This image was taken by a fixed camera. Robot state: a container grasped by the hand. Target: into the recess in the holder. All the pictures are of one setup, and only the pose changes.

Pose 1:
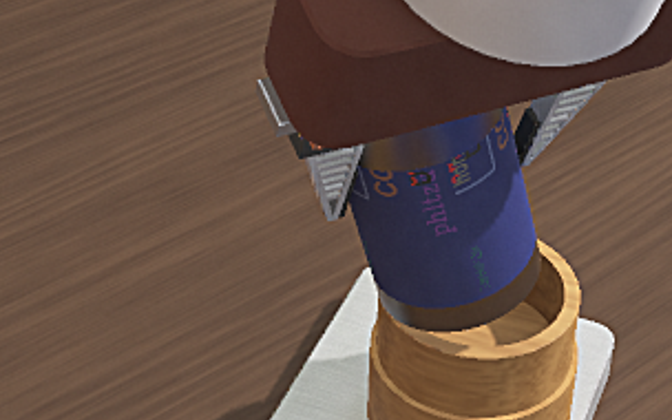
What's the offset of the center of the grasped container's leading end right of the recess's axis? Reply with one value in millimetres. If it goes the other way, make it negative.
-6.5

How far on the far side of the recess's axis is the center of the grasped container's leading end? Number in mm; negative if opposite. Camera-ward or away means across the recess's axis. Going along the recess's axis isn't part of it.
-4.8
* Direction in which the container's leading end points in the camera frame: [0.20, 0.79, 0.58]

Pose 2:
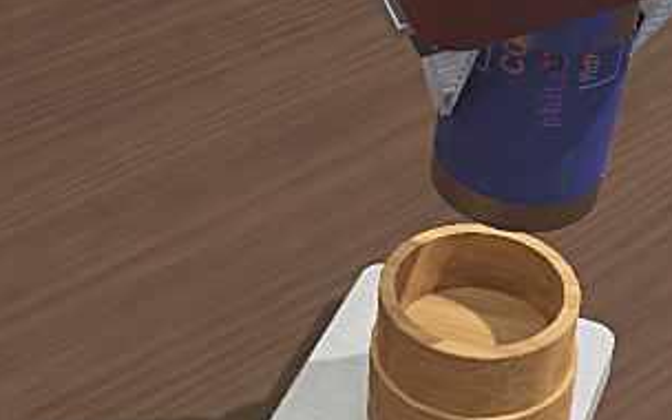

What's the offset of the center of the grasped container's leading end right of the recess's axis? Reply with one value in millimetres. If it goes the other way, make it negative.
+7.4

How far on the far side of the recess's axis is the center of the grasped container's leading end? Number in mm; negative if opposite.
+3.5
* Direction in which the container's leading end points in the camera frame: [-0.12, 0.82, 0.56]

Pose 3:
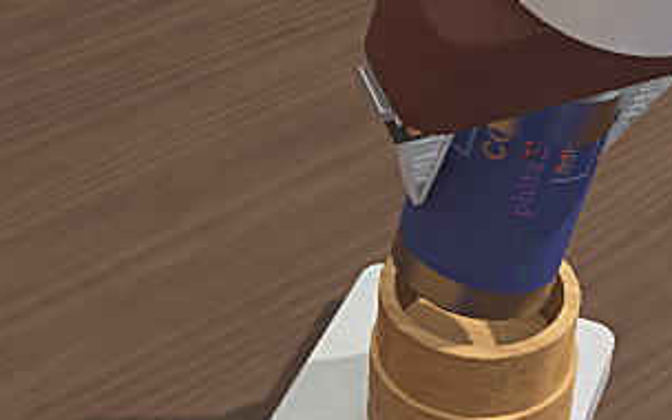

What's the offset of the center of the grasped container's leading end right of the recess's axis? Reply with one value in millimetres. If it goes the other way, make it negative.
-3.5

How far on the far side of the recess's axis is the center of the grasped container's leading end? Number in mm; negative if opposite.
-1.0
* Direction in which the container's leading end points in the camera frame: [-0.26, 0.85, 0.45]
